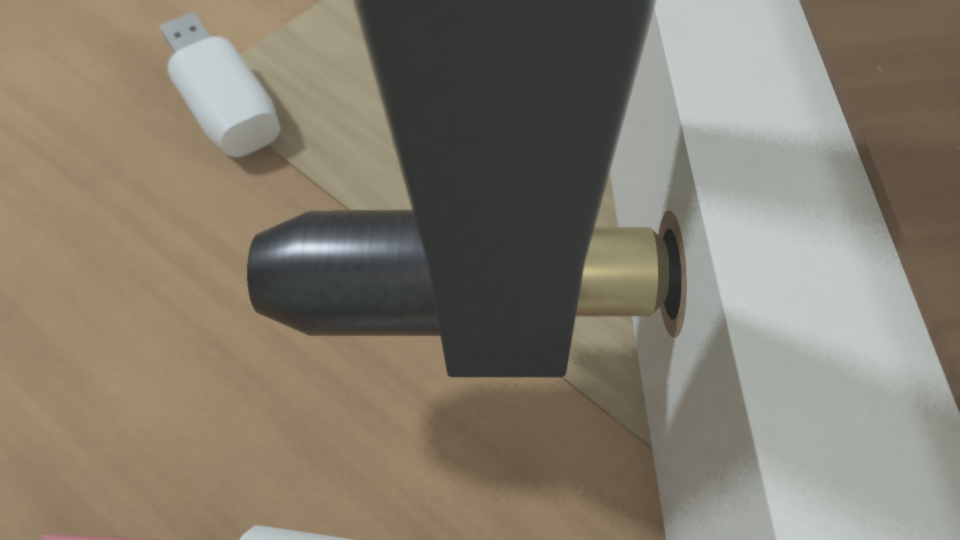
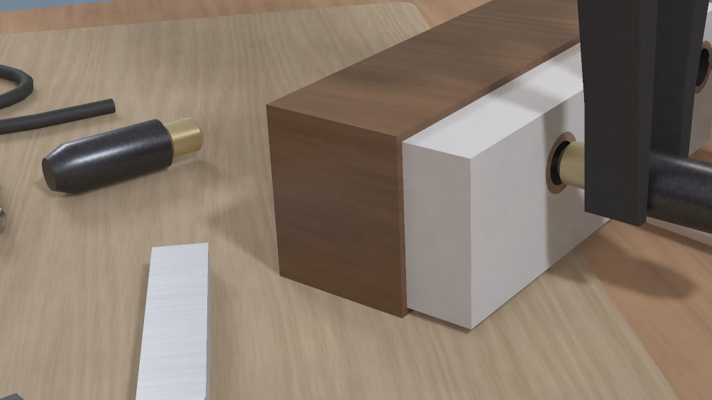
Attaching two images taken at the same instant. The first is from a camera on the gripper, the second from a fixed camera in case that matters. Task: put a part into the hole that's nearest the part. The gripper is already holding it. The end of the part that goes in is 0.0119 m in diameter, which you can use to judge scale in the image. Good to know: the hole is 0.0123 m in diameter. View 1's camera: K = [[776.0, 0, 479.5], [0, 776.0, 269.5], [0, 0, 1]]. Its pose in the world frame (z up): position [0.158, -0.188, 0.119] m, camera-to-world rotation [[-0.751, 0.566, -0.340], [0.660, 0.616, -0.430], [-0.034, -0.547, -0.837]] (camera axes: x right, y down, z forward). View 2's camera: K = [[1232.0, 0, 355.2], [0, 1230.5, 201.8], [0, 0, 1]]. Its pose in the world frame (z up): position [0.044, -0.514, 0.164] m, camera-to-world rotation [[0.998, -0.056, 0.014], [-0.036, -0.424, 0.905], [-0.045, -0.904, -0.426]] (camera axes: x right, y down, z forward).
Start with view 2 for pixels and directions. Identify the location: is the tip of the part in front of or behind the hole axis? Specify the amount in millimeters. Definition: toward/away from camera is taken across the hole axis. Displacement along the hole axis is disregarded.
in front, 0.3 mm

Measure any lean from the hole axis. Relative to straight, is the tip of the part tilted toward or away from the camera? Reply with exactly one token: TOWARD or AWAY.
AWAY

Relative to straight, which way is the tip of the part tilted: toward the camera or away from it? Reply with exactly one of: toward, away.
away
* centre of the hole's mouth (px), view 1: [670, 274]
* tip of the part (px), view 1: [662, 271]
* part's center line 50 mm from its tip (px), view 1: [289, 273]
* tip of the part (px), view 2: [565, 161]
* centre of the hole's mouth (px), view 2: [561, 163]
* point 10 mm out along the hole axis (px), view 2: [595, 171]
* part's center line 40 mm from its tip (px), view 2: [706, 197]
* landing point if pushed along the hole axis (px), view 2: [561, 160]
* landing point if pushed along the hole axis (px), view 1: [671, 271]

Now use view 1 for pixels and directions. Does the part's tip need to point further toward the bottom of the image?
No

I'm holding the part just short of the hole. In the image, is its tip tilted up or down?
Down
